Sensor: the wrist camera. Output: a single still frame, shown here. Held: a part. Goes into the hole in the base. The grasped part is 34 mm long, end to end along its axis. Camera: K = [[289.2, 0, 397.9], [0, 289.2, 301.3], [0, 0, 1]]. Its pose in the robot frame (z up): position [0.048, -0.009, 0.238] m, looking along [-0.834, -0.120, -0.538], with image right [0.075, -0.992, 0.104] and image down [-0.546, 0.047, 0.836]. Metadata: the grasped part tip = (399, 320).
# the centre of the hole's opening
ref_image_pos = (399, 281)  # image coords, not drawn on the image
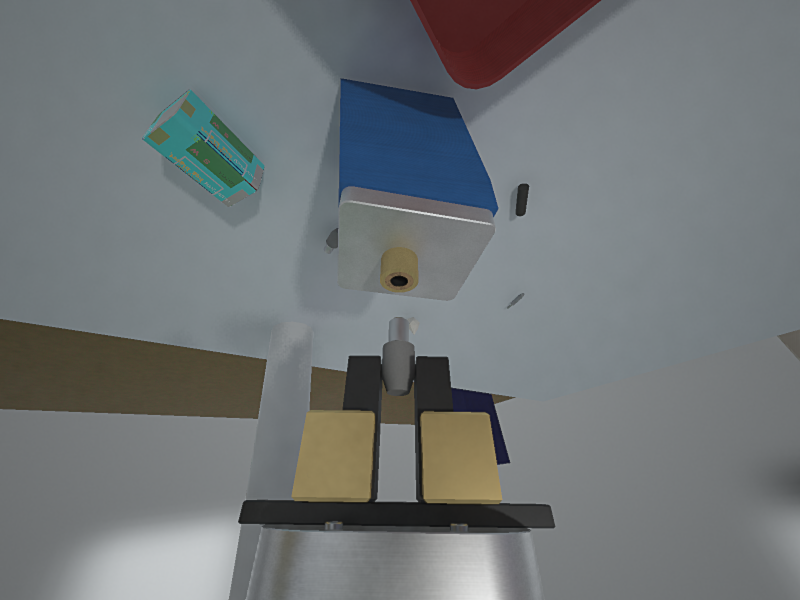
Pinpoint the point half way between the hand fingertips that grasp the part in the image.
(398, 364)

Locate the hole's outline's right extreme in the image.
(408, 281)

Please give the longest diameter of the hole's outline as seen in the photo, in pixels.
18

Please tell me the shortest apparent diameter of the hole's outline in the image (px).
11

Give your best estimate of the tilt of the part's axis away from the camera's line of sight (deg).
59.7

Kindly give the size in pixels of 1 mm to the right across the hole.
1.9

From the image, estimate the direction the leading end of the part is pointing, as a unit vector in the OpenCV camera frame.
[0.01, -0.83, 0.56]

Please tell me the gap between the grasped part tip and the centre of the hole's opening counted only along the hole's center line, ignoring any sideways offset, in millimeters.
26.3

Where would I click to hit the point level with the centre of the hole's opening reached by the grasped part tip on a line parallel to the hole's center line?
(399, 277)

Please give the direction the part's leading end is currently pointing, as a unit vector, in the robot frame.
[-0.01, -0.12, -0.99]

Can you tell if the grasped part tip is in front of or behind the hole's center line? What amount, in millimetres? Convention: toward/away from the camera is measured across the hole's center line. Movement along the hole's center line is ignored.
3.6 mm in front

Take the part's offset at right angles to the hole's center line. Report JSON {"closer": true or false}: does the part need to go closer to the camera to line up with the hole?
{"closer": false}

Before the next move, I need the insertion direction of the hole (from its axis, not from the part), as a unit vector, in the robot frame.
[-0.01, -0.12, -0.99]

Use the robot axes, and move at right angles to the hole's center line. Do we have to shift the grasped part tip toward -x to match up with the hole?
yes

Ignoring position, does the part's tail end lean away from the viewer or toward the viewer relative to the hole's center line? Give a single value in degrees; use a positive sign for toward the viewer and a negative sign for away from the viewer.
0.0
